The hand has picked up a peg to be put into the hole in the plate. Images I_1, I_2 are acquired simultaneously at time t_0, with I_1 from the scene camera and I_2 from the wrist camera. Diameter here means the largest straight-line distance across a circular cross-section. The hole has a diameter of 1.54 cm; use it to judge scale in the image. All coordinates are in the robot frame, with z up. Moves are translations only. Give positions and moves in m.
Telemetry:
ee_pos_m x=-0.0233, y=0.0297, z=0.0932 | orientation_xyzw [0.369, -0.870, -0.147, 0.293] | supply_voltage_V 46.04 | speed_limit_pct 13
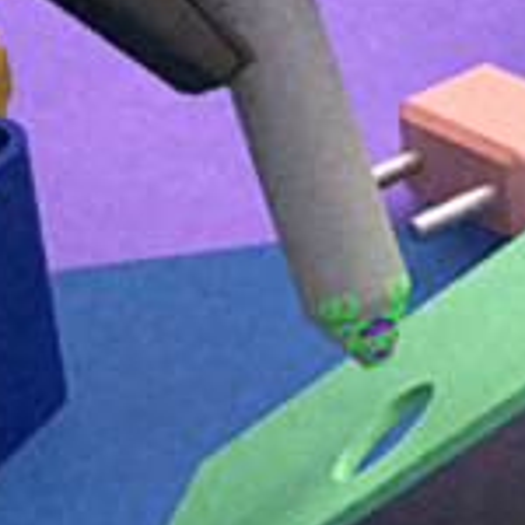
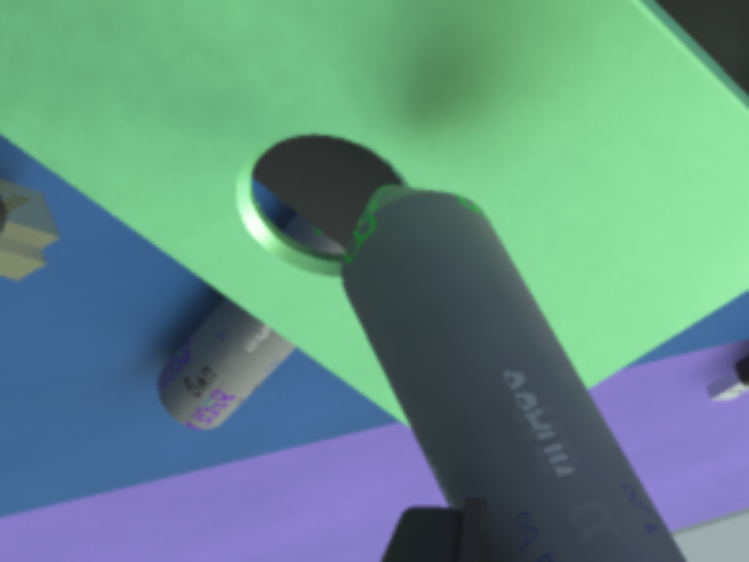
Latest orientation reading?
[0.369, -0.870, -0.147, 0.293]
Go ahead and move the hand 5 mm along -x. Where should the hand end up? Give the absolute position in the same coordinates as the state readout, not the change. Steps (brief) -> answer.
Now at x=-0.0233, y=0.0297, z=0.0932
Move by x=-0.0050, y=0.0000, z=0.0000
x: -0.0233 - 0.0050 = -0.0283
y: 0.0297 + 0.0000 = 0.0297
z: 0.0932 + 0.0000 = 0.0932
So: x=-0.0283, y=0.0297, z=0.0932
